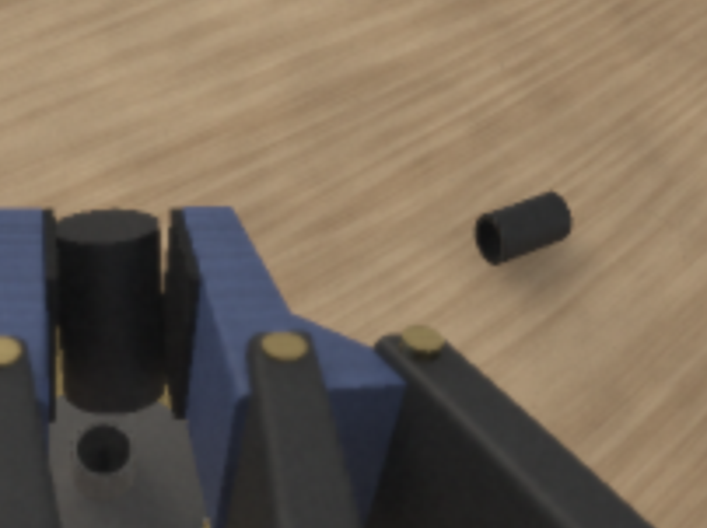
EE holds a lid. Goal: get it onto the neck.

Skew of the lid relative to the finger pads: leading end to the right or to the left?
right
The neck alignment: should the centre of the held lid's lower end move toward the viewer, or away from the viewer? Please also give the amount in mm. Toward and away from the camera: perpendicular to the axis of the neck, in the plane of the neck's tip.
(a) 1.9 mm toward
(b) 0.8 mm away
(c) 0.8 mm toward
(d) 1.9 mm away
a
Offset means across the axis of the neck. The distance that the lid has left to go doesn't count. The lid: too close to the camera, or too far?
Too far
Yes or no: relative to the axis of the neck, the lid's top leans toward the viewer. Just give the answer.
no
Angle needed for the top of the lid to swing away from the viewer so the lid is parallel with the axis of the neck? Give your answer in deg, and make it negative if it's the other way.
-33.1
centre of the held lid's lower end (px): (114, 391)
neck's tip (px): (104, 449)
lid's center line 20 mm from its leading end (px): (107, 259)
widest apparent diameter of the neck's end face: 66 px
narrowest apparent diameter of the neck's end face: 59 px
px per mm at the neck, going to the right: 6.5
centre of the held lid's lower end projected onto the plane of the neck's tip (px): (111, 438)
